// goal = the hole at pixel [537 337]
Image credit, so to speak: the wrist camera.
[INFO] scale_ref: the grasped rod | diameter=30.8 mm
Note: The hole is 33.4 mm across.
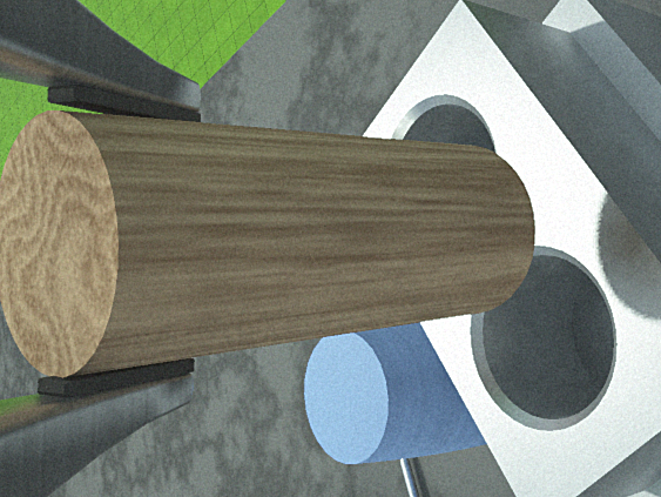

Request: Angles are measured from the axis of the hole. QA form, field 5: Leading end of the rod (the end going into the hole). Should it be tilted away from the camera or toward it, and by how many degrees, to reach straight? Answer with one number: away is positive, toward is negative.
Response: -4°
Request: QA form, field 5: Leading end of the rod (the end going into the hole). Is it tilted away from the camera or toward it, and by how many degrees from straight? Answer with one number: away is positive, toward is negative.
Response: 4°
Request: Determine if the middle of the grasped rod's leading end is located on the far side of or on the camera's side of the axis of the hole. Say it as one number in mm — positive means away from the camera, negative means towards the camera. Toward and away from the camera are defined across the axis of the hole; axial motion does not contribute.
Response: -3.9
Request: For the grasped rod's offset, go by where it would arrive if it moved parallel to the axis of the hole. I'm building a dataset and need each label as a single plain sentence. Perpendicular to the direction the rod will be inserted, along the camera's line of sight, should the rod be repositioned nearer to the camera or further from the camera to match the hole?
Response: It should be repositioned further from the camera.
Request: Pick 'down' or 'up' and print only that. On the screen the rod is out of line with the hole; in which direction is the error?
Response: up
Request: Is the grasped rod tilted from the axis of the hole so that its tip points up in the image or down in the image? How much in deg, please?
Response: 3 deg up
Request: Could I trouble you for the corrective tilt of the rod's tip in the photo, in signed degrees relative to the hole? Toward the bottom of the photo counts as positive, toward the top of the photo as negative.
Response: +3°
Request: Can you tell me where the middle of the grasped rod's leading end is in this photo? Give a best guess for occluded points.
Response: [465, 229]
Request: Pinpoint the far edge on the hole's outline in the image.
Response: [476, 335]
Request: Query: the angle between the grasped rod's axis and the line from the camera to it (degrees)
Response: 38
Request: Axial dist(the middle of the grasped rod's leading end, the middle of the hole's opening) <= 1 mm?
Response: No
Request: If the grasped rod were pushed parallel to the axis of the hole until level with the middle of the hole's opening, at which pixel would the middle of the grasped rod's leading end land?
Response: [548, 232]
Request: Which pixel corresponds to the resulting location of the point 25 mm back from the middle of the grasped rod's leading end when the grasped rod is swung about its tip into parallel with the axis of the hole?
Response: [360, 225]
